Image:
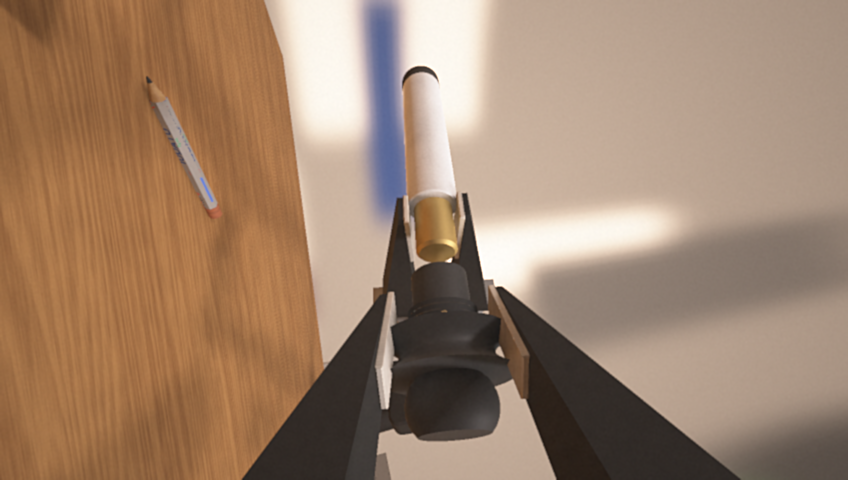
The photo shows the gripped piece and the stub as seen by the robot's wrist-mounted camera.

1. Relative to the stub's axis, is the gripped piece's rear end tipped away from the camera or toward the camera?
Toward
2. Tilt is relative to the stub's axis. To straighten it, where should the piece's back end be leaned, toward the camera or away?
It should be leaned away from the camera.
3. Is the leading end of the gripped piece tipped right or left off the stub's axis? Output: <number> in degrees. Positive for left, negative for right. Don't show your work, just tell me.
0
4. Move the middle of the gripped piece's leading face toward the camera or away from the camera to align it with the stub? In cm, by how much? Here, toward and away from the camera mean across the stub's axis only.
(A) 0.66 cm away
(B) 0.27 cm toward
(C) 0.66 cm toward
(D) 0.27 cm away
B
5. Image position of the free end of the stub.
(437, 253)
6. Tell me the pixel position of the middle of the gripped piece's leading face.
(438, 276)
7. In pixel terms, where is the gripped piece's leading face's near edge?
(437, 261)
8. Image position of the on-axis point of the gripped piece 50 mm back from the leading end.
(453, 415)
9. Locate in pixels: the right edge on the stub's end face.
(455, 251)
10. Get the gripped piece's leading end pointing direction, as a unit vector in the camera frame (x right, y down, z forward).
[-0.06, -0.79, 0.61]
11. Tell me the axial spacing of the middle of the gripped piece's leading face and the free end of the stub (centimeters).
0.91 cm
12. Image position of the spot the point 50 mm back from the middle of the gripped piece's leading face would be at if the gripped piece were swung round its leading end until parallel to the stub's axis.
(452, 416)
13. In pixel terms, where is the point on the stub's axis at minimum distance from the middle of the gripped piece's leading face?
(439, 272)
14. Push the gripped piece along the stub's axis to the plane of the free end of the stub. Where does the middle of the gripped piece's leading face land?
(436, 257)
